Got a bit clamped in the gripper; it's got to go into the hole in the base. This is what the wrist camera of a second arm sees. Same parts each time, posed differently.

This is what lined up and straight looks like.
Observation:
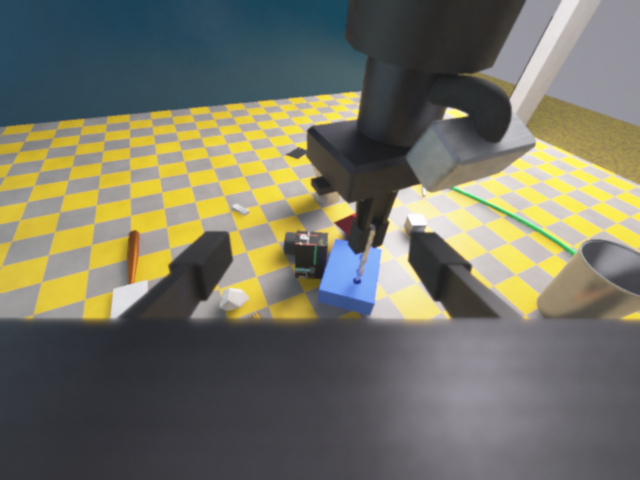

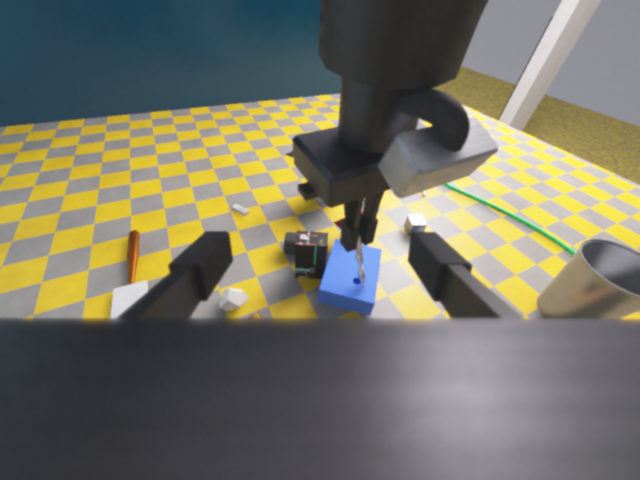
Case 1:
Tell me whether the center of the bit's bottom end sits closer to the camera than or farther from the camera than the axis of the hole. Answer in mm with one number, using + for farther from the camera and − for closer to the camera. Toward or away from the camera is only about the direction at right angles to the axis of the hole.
-6
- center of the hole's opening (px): (357,281)
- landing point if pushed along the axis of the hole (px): (362,287)

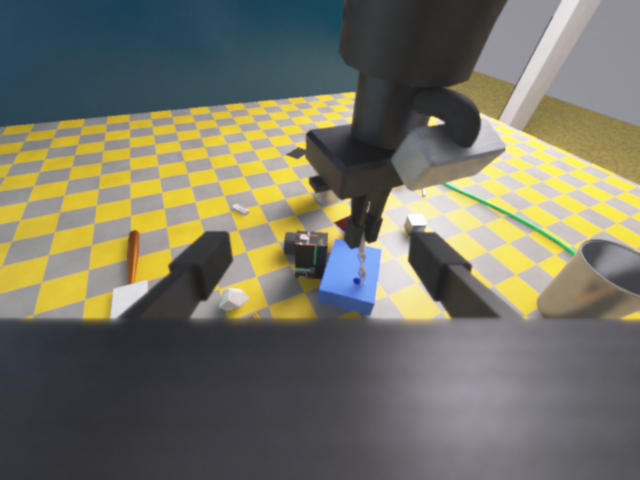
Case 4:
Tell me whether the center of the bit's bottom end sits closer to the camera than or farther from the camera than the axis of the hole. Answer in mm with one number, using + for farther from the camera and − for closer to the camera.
-3
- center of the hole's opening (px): (357,281)
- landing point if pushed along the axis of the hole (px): (361,285)

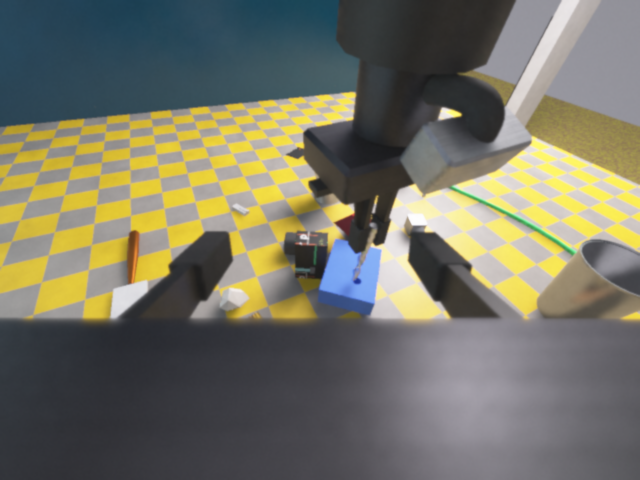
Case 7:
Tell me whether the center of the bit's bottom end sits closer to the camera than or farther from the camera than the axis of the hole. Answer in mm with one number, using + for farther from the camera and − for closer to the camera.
-3
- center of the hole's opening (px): (357,281)
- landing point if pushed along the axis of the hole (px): (352,282)

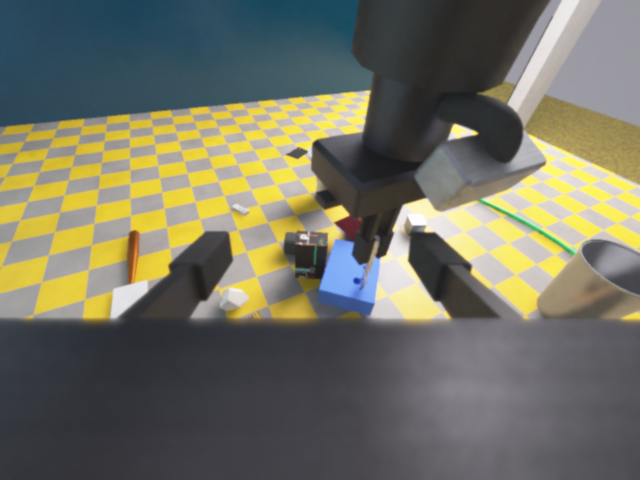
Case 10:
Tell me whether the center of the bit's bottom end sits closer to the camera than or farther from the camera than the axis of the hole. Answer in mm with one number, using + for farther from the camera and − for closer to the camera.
-6
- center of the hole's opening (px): (357,281)
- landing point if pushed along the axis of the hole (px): (361,287)

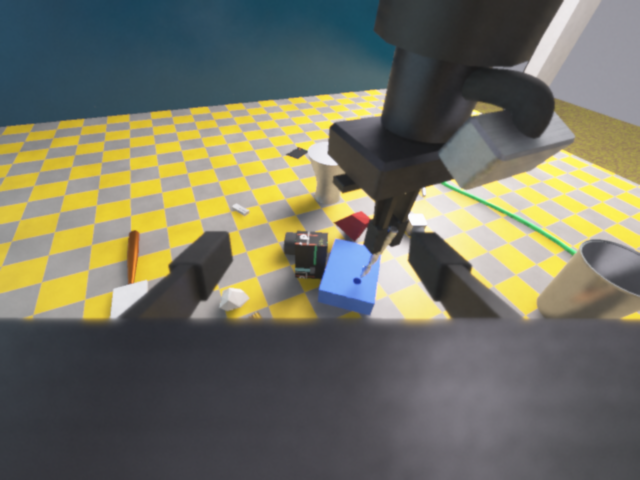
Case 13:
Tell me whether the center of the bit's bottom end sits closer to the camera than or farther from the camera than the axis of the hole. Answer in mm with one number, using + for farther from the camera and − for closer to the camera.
2
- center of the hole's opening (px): (357,281)
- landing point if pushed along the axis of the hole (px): (360,280)

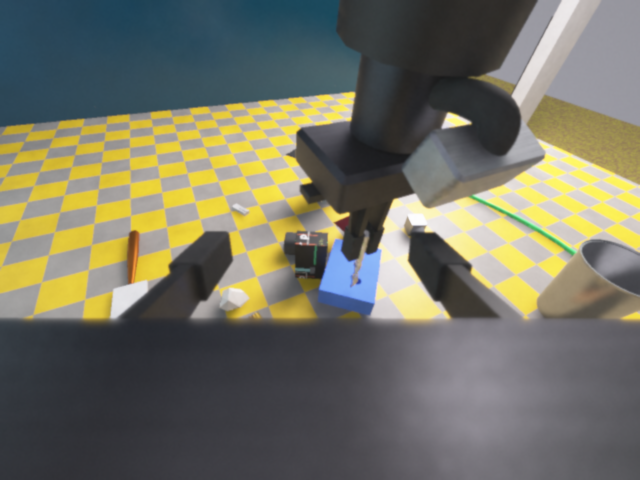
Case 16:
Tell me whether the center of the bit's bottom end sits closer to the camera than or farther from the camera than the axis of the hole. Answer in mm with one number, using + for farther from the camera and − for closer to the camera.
-13
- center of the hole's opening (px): (357,281)
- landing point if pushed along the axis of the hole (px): (351,289)

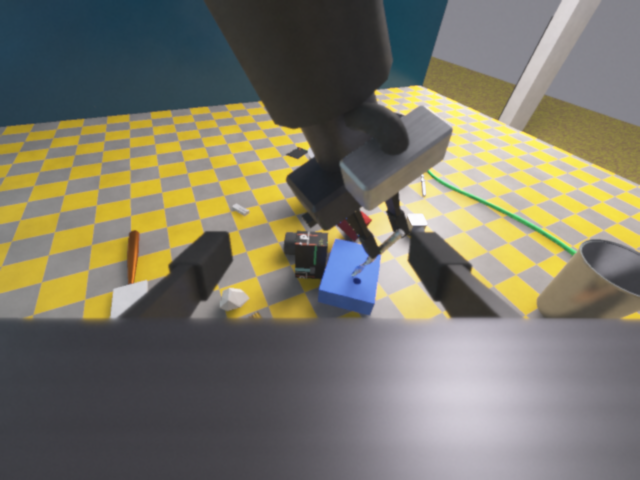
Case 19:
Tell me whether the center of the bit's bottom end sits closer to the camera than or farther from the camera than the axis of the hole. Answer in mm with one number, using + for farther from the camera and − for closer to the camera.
6
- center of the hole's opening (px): (357,281)
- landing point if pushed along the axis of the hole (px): (352,275)
